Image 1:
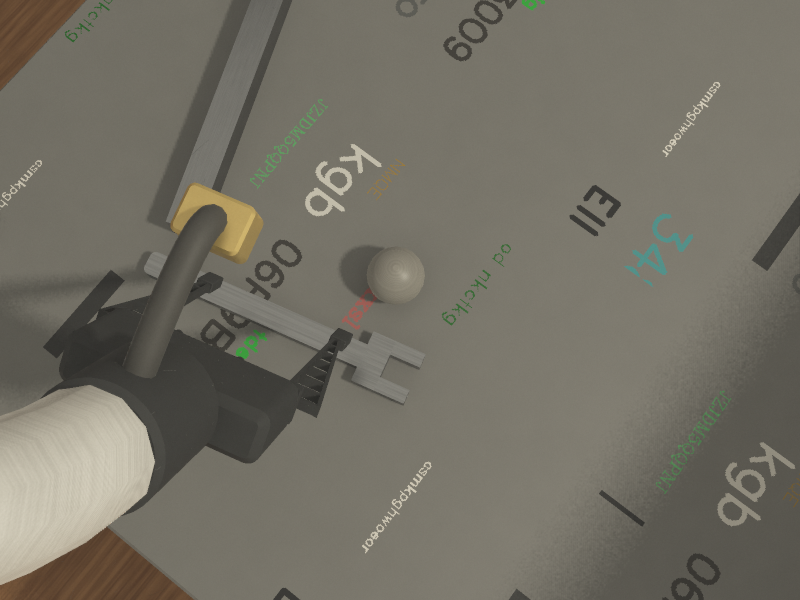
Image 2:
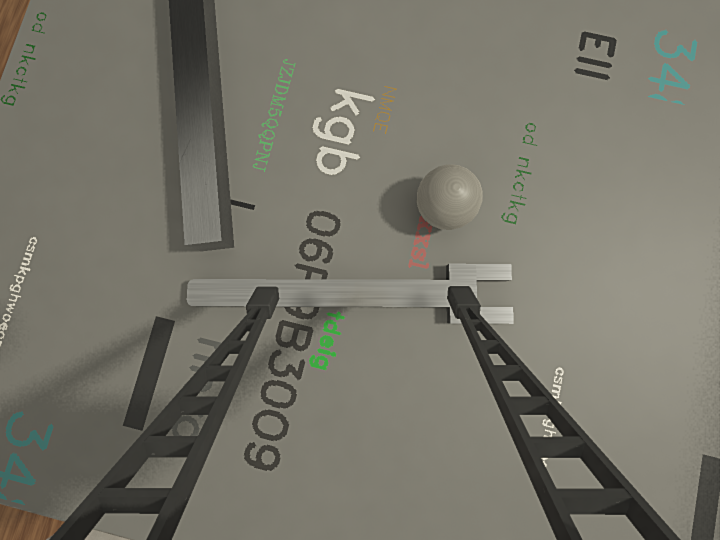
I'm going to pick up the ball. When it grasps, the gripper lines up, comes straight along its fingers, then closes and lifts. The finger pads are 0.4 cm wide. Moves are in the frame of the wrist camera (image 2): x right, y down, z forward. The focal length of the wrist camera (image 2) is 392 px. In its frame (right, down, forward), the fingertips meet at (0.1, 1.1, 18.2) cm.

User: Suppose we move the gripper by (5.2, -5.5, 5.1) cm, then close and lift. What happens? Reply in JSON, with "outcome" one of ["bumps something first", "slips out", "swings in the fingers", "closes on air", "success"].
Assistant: {"outcome": "success"}

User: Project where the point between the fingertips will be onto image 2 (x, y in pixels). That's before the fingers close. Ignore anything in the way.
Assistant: (449, 195)

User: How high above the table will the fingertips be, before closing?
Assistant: 2.5 cm
